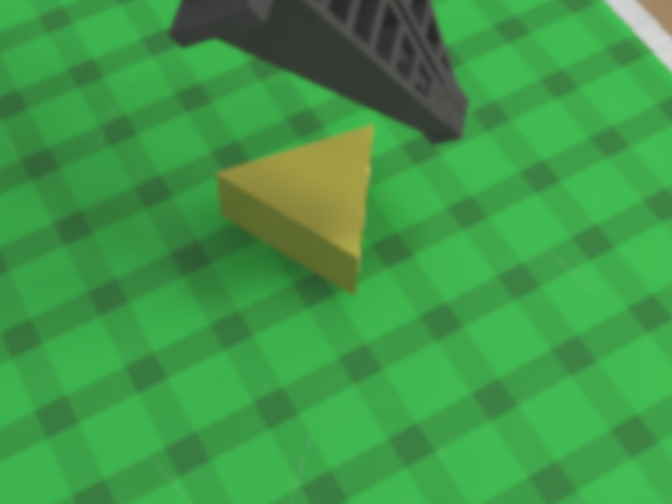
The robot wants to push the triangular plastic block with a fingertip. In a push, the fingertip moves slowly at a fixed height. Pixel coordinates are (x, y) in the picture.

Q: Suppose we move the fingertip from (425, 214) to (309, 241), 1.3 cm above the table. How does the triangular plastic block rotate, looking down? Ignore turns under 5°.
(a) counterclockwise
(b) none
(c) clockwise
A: c
